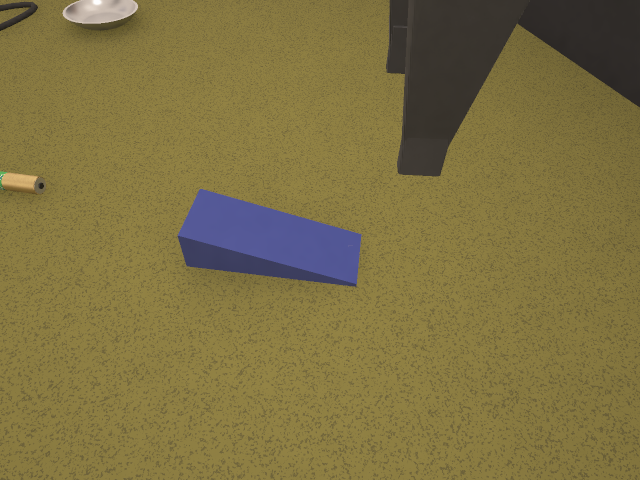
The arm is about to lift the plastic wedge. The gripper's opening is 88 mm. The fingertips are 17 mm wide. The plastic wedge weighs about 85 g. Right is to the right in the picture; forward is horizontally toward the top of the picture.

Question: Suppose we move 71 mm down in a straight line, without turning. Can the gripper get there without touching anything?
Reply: Yes.
